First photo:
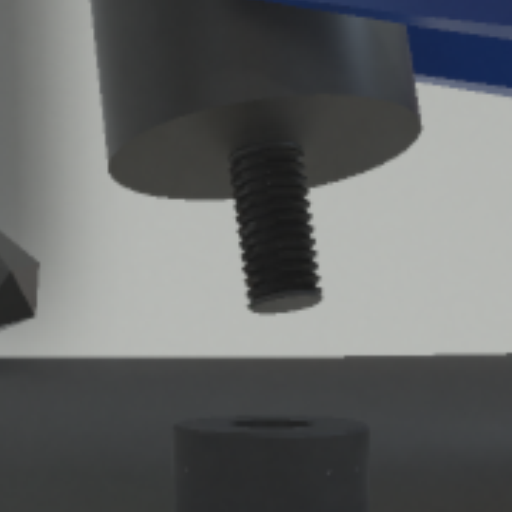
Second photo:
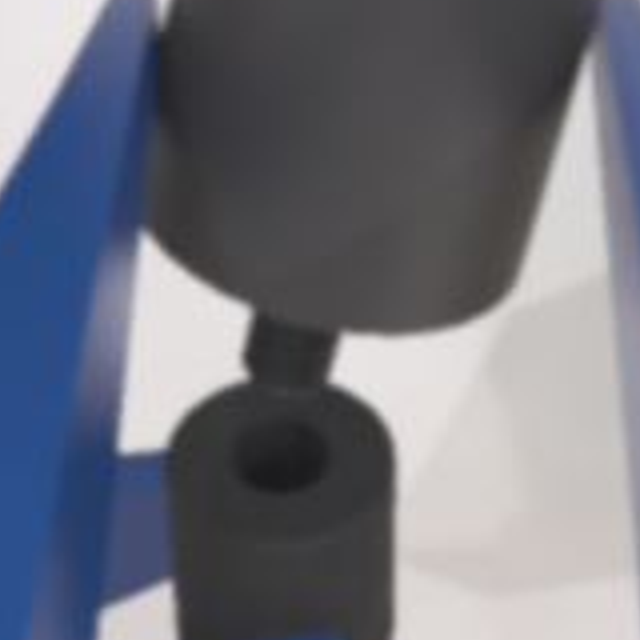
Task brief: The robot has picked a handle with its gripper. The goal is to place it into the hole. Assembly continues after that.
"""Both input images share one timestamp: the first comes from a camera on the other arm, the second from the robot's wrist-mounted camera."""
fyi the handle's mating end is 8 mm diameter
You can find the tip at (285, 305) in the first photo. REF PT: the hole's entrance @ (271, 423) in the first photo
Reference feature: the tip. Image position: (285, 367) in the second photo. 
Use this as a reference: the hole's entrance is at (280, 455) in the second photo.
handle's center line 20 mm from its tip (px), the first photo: (259, 112)
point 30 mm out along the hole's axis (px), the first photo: (271, 120)
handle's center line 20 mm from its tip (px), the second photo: (338, 166)
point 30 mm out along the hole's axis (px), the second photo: (272, 188)
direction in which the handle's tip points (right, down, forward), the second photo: [-0.22, 0.85, 0.47]
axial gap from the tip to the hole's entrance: 11.9 mm
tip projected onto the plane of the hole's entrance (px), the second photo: (287, 467)
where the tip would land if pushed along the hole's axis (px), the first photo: (285, 423)
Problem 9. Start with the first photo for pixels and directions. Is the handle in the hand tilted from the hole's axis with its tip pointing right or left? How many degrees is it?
8° right
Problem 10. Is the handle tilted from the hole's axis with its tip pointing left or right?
right
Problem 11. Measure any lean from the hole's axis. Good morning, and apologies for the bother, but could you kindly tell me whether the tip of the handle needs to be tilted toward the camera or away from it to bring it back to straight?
Away
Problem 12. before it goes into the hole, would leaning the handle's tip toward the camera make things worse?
yes
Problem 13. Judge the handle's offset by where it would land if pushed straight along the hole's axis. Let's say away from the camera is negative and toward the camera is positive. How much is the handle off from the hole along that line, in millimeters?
-0.7 mm
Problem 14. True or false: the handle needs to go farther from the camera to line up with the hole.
False
